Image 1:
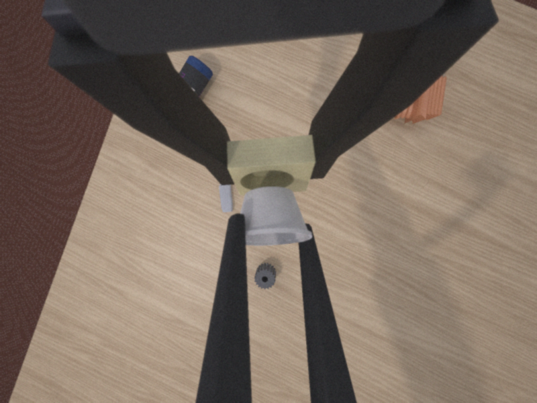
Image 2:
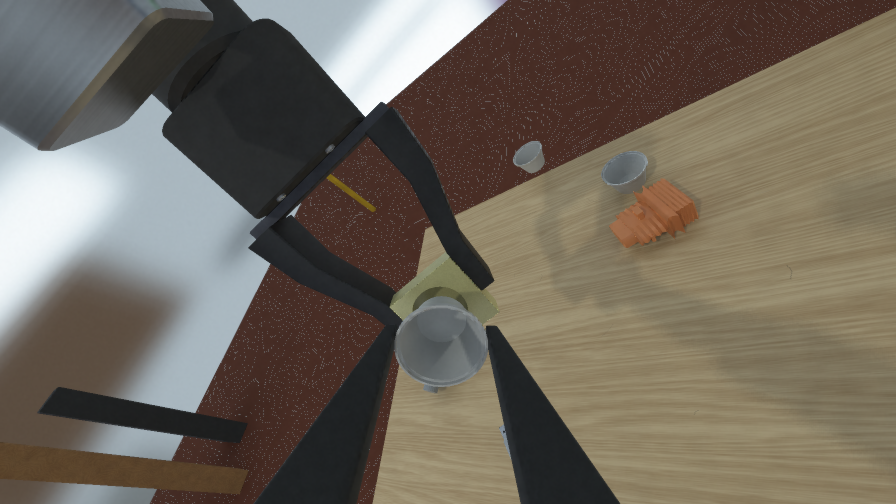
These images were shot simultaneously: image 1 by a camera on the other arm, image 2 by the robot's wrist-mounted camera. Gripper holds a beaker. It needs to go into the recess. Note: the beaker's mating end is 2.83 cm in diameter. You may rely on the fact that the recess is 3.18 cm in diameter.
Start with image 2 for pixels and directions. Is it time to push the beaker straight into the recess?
Yes. It's lined up and straight, so guide it straight in.
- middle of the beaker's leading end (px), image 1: [268, 195]
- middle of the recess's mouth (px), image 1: [267, 181]
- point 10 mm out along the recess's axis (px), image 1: [267, 197]
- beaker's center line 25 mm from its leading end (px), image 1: [271, 238]
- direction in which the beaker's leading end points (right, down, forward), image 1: [-0.05, -0.95, 0.32]
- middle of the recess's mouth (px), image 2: [440, 312]
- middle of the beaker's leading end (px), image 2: [441, 320]
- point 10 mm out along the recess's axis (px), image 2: [440, 321]
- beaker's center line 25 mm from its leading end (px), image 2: [441, 346]
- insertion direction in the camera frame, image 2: [-0.01, -0.30, 0.95]
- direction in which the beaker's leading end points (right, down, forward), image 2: [-0.01, -0.30, 0.95]
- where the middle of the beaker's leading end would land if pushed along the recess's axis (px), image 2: [441, 312]
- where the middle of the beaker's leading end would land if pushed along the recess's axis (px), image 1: [268, 181]
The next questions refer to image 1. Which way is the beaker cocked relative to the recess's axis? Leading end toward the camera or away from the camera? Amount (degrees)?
0°
